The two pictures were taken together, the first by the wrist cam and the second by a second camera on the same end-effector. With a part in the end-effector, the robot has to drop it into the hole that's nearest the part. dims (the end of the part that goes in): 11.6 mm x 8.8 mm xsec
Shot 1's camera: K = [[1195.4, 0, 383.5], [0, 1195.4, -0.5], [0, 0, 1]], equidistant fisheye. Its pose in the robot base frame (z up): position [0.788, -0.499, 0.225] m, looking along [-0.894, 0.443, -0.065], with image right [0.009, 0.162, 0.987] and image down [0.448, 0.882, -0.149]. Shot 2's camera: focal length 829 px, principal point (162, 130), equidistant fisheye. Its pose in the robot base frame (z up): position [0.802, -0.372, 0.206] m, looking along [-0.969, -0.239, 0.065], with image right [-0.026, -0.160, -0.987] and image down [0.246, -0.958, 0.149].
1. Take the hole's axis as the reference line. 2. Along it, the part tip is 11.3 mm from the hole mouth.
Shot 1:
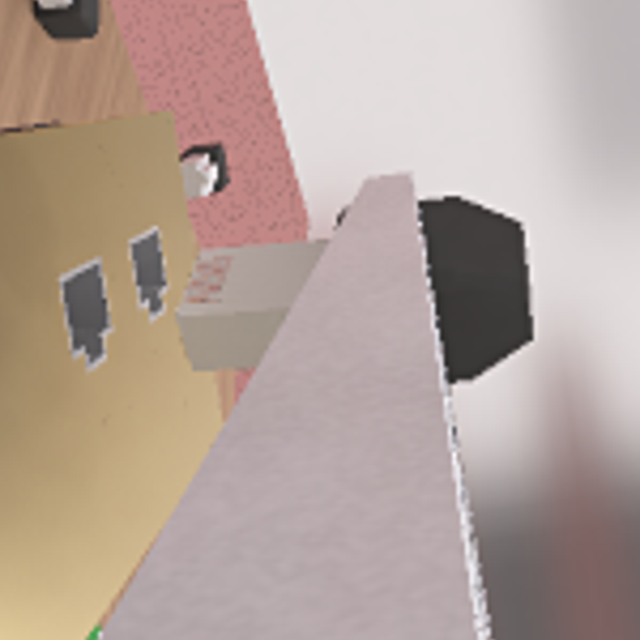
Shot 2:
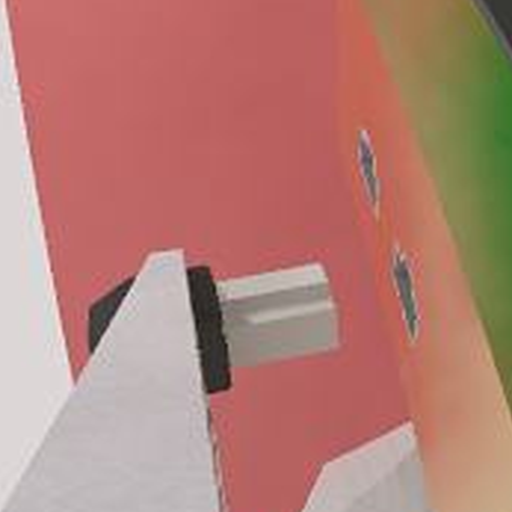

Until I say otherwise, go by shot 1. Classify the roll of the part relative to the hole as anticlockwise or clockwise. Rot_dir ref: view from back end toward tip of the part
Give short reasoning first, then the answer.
Across its tip, its midline runs from (183, 272) to (205, 344)
Matched to the hole, that would run from (188, 265) to (200, 352)
So it's rolled about 23° anticlockwise
=> anticlockwise

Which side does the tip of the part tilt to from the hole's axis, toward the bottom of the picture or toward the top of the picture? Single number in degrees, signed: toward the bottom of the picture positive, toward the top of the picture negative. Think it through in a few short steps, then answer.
Tip at (194, 309)
30 mm back along its center line: (499, 283)
If it were straight, that would be at (498, 271)
The difference has a component of 12.0 px toward the bottom of the picture
At about 10.44 px/mm, that's 12.0 / 10.44 = 1.1 mm
Its back end leans asin(1.1 / 30) = 2° that way, so its tip points toward the top of the picture
=> -2

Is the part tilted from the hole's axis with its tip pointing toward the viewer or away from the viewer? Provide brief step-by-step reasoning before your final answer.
If it were straight, the part would be seen about 75° from end-on
It's seen about 72° from end-on
Its back end leans 75 - 72 = 3° toward the viewer, so its tip points away from the viewer
=> away
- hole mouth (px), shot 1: (86, 305)
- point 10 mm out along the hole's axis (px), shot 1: (180, 296)
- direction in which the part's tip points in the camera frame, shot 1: [-0.98, 0.12, 0.13]
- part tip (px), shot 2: (327, 305)
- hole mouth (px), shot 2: (405, 294)
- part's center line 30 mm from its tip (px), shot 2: (113, 343)
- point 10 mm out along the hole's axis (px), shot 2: (336, 305)
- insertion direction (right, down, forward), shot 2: [0.99, -0.15, -0.06]
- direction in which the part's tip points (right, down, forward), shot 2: [0.99, -0.17, 0.00]
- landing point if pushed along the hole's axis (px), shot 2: (406, 291)
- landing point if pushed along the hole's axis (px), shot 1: (87, 319)

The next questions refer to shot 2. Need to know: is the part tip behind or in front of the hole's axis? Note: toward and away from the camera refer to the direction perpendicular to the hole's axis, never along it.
in front
